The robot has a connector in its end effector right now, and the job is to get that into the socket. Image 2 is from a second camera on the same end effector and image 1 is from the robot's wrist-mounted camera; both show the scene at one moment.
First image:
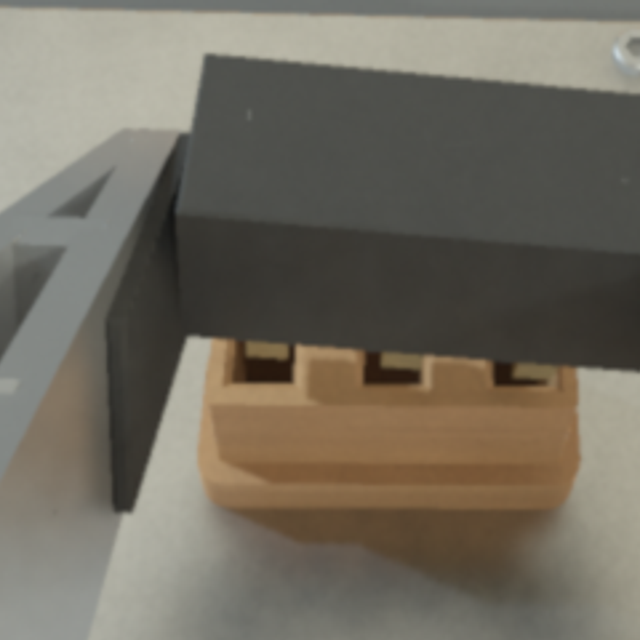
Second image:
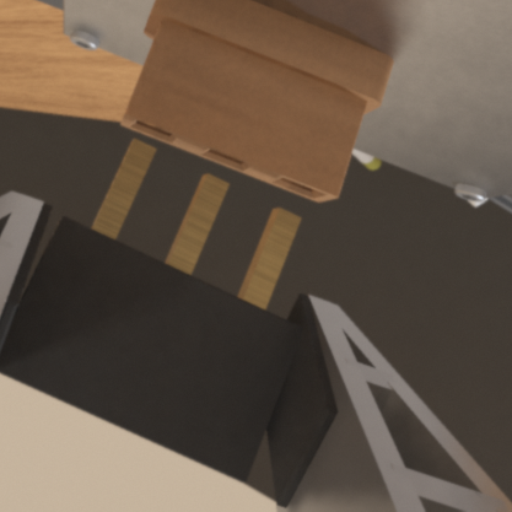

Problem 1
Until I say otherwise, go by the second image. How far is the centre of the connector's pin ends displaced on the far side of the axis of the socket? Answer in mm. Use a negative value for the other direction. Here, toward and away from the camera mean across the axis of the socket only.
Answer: -1.2

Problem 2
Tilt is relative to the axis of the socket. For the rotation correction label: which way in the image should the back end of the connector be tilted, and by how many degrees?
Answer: Right, 4°

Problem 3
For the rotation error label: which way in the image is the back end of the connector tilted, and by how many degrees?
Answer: Left, 4°

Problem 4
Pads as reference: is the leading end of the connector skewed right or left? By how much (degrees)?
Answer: right, 6°

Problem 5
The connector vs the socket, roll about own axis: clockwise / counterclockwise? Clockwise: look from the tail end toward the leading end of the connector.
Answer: clockwise

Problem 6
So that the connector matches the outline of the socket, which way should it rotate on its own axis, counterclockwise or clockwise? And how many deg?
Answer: counterclockwise, 2°

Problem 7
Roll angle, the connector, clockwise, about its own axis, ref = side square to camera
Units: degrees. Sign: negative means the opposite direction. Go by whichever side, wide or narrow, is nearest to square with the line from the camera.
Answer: 10

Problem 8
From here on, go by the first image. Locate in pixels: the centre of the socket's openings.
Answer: (394, 351)

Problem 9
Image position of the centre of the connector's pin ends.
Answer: (401, 348)

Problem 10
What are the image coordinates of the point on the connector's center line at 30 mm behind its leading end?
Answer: (439, 191)

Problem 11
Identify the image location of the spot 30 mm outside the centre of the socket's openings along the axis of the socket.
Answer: (403, 199)

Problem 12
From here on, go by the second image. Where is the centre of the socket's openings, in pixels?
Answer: (226, 159)

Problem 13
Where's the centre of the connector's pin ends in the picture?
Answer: (216, 179)

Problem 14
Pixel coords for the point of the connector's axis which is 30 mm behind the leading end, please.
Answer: (132, 374)

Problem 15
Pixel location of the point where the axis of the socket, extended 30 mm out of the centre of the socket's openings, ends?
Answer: (157, 355)

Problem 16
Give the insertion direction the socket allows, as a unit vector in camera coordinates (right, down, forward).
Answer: [0.34, -0.90, 0.26]

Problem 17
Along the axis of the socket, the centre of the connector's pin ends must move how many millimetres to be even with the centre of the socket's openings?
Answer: 3.5 mm

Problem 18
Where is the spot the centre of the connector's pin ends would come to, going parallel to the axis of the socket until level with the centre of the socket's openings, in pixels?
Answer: (223, 157)

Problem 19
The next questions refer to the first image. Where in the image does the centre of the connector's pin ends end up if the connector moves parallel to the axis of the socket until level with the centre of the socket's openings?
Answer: (400, 363)
